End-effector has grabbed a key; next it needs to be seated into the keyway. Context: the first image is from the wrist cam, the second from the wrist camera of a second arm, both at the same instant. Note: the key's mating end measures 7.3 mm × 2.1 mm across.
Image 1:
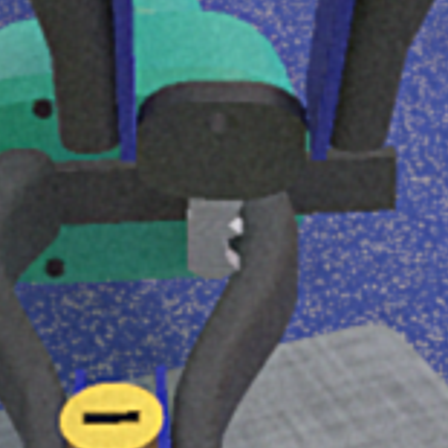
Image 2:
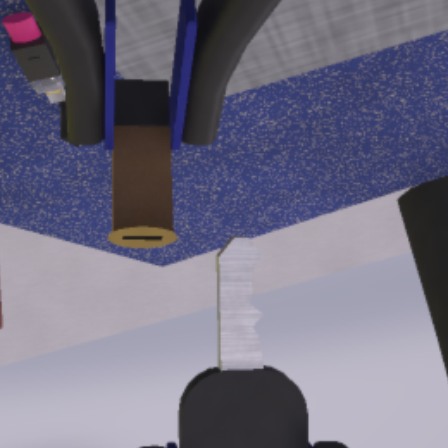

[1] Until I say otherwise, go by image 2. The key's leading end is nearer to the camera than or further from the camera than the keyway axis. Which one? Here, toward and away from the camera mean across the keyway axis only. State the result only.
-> Nearer
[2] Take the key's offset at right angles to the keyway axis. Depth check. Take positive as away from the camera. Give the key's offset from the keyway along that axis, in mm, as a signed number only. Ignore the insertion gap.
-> -19.6
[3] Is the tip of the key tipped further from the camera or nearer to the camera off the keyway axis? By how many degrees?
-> Nearer, 24 deg
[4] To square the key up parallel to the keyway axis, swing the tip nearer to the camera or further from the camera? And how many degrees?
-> Further, 24 deg
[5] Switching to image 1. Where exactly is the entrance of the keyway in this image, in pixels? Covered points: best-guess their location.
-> [111, 417]
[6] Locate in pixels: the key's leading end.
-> [212, 273]
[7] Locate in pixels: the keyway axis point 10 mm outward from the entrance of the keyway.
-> [106, 357]
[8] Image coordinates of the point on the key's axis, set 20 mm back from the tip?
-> [217, 194]
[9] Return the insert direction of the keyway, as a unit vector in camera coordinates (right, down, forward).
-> [0.05, 0.85, 0.52]
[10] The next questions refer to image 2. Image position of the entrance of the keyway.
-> [142, 237]
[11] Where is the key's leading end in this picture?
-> [239, 236]
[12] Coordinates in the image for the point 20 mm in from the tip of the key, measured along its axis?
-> [241, 360]
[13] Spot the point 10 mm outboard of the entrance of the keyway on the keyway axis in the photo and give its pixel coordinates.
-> [143, 289]
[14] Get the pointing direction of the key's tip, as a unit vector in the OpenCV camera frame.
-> [-0.02, -1.00, 0.02]
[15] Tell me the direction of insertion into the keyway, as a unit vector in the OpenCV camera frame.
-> [0.01, -0.91, 0.42]
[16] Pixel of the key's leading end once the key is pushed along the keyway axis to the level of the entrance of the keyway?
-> [236, 198]
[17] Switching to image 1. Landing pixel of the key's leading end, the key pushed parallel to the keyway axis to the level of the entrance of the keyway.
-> [213, 310]
